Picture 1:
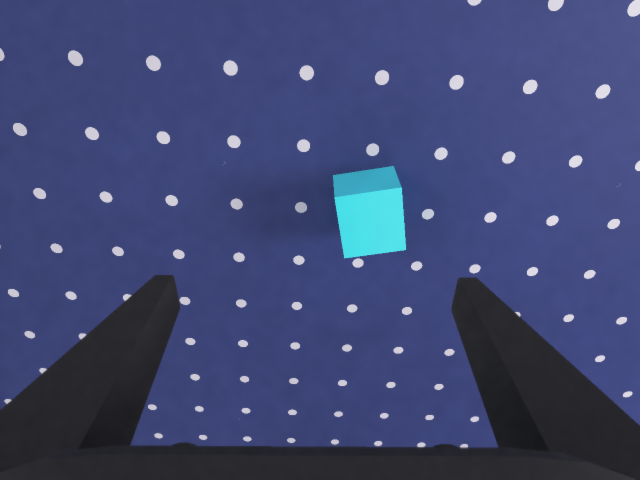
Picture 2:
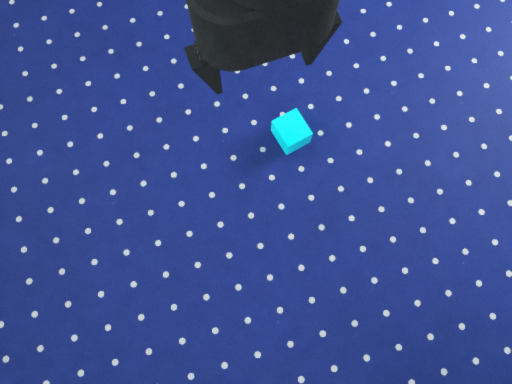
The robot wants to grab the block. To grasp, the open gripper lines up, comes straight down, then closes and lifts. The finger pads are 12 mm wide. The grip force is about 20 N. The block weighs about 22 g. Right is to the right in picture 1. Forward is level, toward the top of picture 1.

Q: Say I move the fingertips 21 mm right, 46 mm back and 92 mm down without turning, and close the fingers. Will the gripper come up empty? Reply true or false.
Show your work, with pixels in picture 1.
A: Open fingertips: [284, 249] and [433, 250]
Their height above the table: 13 mm
Way in: clear.
The fingers overlap it by 12 mm from their tips.
They meet a corner or a slope.
That's too steep for friction to hold.
Answer: true
